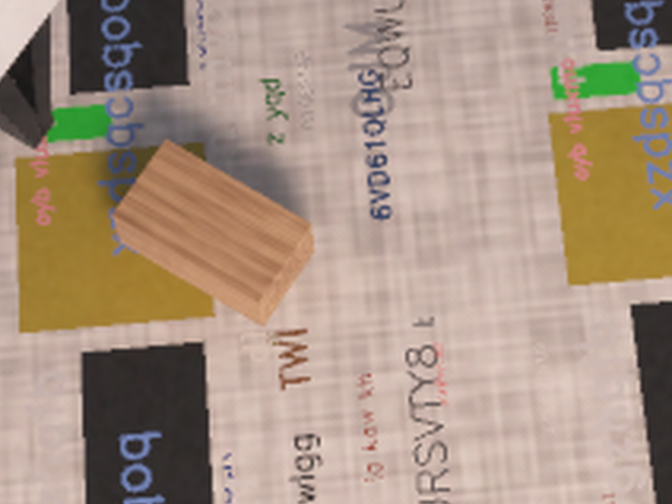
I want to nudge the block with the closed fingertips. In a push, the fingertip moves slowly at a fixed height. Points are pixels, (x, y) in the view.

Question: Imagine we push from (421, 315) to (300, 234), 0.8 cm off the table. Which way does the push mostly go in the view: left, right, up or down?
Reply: left

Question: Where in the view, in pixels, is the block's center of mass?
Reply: (214, 233)

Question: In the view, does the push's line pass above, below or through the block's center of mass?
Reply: Above it

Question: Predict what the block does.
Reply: It slides, and turns counterclockwise by about 5° (seen from above).
